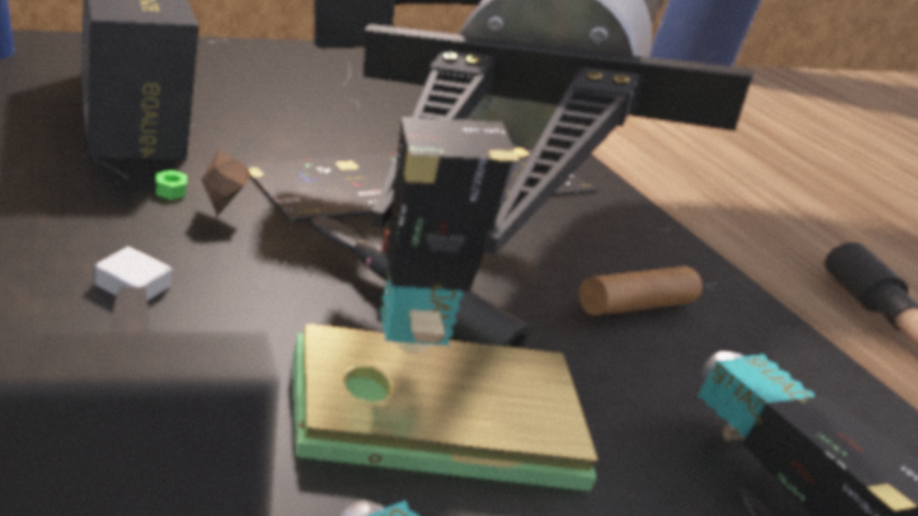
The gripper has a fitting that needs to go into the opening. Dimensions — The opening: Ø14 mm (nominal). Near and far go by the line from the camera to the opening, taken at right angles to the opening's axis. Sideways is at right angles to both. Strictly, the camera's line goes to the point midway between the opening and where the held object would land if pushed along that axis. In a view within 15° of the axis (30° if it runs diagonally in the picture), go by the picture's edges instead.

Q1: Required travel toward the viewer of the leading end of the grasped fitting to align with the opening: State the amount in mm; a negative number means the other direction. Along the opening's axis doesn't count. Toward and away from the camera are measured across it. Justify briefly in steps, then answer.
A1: Tip at (410, 341), opening at (367, 382)
Gap along the axis ≈ 9.4 mm
Pushed straight in, it lands at (403, 363)
Its miss has a component of 29.8 px away from the viewer
Scale that way ≈ 2.34 px/mm
Offset = 29.8 / 2.34 = 12.7 mm
=> 12.7
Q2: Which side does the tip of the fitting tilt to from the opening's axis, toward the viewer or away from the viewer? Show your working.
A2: If it were straight, the fitting would be seen about 47° from end-on
It's seen about 50° from end-on
Its back end leans 50 - 47 = 3° away from the viewer, so its tip points toward the viewer
=> toward
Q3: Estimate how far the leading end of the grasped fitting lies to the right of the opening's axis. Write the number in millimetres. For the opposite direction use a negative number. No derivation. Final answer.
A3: 8.0
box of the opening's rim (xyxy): [344, 365, 391, 400]
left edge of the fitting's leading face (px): (393, 337)
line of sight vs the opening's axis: 44 degrees
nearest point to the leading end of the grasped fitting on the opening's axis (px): (374, 361)
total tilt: 5 degrees
